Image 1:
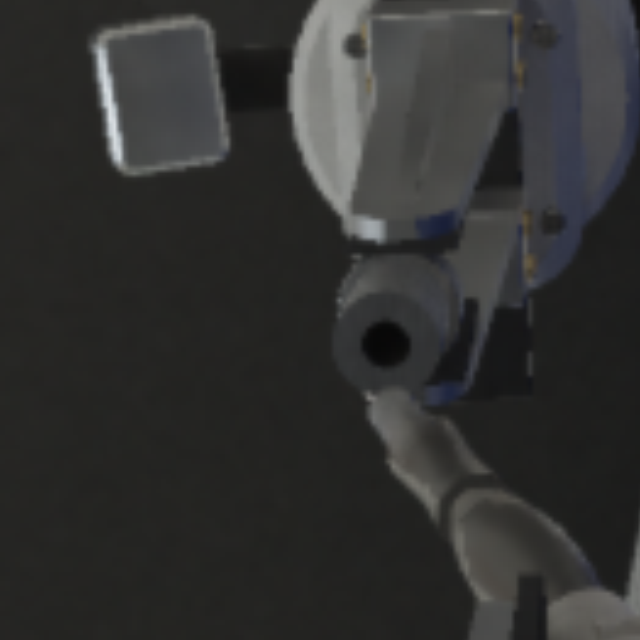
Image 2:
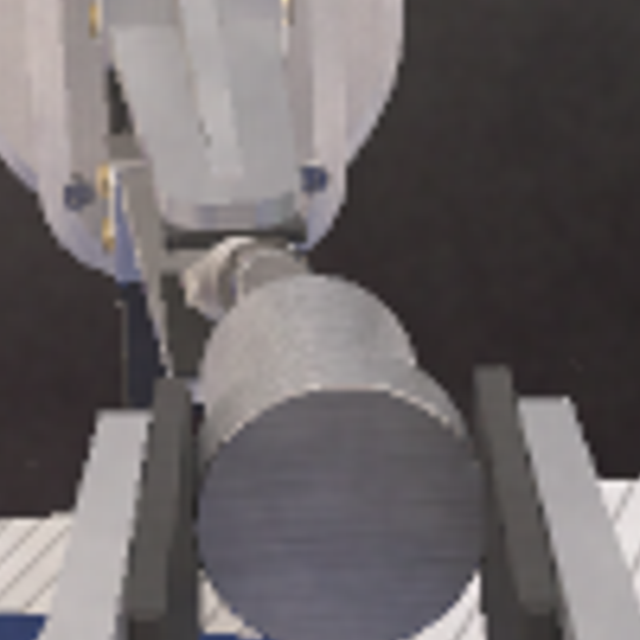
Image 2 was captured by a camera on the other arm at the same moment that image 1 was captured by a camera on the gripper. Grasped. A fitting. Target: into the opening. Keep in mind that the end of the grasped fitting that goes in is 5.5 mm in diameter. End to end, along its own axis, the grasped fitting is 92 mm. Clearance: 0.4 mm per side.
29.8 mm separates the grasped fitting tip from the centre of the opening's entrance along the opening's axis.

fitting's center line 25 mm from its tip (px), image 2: (260, 285)
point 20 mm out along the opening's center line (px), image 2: (284, 280)
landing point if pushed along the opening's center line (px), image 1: (415, 343)
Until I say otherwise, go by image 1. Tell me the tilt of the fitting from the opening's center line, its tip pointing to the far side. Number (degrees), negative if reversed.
7
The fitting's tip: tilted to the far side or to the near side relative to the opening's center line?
far side
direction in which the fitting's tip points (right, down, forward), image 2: [-0.04, -0.01, -1.00]
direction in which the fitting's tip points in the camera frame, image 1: [-0.23, -0.29, 0.93]
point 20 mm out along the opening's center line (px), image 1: (368, 388)
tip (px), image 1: (391, 410)
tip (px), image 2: (276, 286)
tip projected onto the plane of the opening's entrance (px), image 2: (308, 428)
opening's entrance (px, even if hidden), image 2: (307, 375)
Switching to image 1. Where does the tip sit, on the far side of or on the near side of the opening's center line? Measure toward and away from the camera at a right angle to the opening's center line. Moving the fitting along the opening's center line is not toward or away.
near side
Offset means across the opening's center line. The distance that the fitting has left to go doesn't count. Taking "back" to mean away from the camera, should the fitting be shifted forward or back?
back
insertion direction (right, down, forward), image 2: [-0.02, 0.30, -0.95]
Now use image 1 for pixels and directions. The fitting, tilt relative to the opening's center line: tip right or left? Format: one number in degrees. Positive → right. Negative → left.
-17
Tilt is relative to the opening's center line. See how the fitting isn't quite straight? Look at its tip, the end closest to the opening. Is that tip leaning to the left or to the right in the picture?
Left
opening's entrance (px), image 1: (386, 344)
